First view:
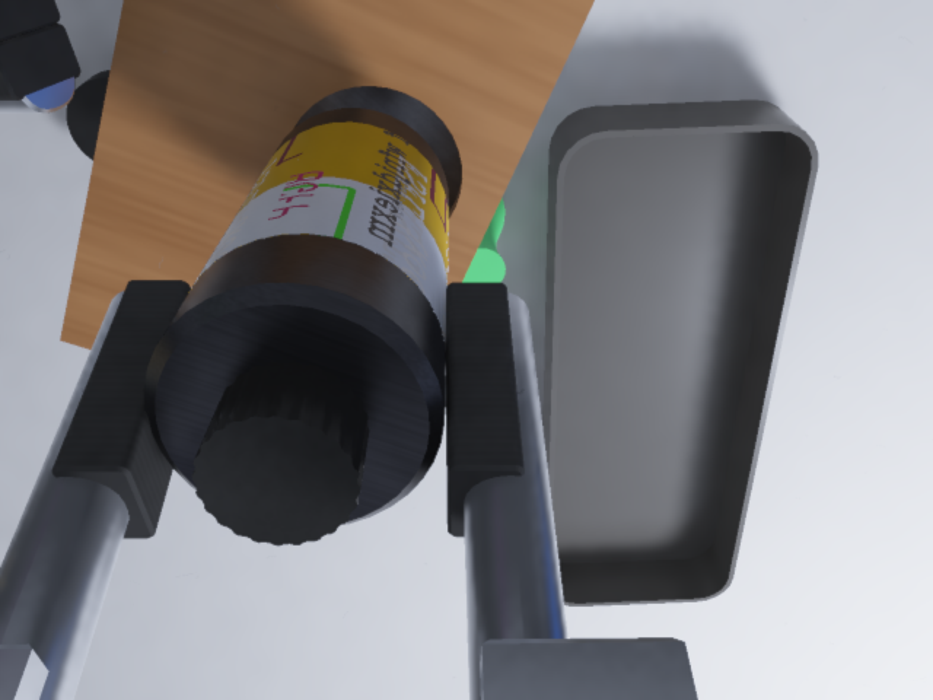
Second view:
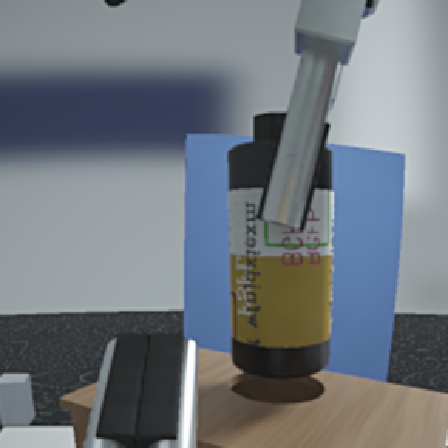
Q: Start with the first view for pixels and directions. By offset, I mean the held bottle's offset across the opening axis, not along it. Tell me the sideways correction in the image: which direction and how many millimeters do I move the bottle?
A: Right, 2.3 mm
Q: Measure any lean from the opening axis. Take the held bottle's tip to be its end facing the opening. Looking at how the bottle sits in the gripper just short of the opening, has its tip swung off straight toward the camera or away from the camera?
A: Its tip has swung 2° away from the camera.
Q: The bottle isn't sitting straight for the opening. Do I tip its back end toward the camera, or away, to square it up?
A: Away
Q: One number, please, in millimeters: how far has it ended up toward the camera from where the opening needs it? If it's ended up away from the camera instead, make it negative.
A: -1.4 mm
